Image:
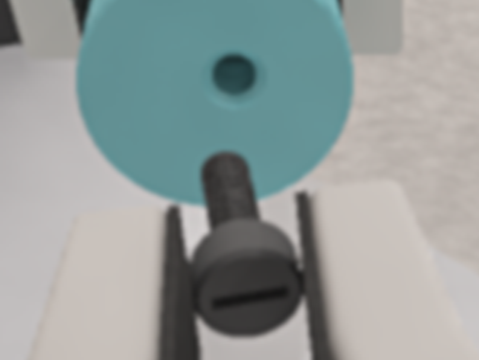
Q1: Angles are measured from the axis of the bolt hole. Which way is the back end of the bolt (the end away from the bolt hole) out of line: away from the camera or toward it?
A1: Away from the camera

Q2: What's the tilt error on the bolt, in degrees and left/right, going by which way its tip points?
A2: 5° left

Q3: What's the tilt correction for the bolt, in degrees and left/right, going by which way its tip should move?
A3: 5° right

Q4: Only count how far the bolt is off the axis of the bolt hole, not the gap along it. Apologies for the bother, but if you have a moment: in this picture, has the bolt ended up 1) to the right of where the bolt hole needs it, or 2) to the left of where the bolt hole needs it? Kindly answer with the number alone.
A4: 2

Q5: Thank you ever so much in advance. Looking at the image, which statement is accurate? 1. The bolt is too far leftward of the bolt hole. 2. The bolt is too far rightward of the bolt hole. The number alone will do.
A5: 1

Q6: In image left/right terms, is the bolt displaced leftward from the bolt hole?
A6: Yes
